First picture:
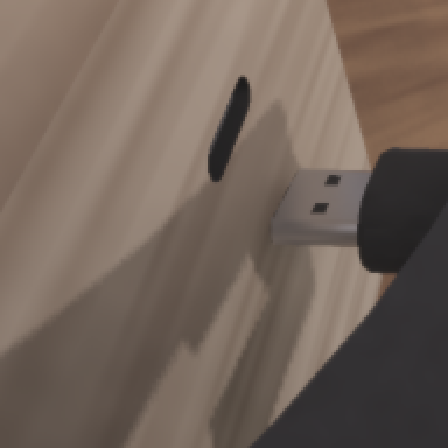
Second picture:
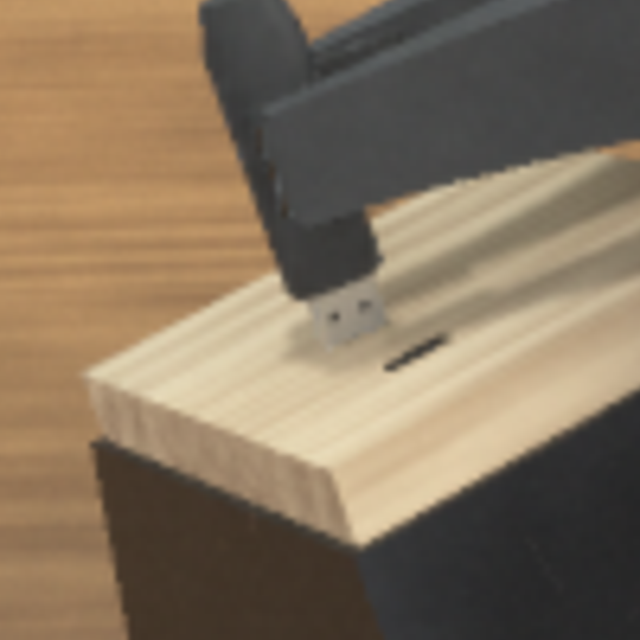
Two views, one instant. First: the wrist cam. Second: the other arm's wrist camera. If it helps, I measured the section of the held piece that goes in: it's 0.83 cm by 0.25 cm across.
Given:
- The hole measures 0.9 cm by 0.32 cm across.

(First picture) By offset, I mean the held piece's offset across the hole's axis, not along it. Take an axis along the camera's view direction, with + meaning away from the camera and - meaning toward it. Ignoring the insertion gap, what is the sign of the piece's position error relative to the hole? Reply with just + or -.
+
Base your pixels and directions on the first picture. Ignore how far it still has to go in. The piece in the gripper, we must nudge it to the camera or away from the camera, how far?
To the camera, 9.5 mm.
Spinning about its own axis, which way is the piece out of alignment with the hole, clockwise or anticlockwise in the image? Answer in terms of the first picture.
It's out clockwise.
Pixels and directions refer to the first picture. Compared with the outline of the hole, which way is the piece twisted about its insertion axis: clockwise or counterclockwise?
It's twisted clockwise.
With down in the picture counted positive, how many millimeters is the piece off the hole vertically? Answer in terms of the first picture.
5.6 mm
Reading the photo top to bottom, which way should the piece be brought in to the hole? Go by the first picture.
Toward the top
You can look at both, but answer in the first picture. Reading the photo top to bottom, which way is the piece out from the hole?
Toward the bottom
